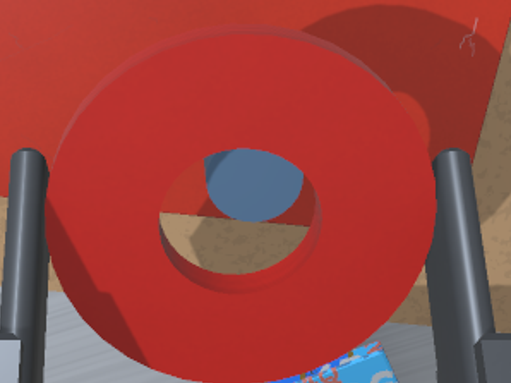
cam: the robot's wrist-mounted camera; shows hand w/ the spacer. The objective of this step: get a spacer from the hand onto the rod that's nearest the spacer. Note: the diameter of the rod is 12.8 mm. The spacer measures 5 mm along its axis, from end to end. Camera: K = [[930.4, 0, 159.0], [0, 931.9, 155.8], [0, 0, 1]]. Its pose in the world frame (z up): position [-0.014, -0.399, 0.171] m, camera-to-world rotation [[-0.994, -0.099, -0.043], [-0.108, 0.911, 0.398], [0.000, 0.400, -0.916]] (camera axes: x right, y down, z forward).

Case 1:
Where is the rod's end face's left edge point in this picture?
(206, 188)
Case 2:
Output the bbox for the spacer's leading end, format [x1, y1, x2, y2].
[49, 22, 424, 362]
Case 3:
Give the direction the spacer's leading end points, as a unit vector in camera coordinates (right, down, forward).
[-0.01, -0.39, 0.92]
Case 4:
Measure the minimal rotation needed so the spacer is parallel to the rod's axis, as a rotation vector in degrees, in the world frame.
[0, 0, 0]
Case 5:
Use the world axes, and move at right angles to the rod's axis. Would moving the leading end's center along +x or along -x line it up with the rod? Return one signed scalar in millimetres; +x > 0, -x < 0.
-3
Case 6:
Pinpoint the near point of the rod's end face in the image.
(246, 134)
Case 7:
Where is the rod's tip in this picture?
(254, 178)
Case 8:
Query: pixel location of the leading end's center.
(236, 206)
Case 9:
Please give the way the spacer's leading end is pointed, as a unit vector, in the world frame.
[0.01, 0.01, -1.00]
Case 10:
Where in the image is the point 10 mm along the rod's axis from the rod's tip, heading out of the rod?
(262, 213)
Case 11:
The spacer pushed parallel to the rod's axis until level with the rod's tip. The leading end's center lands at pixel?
(233, 184)
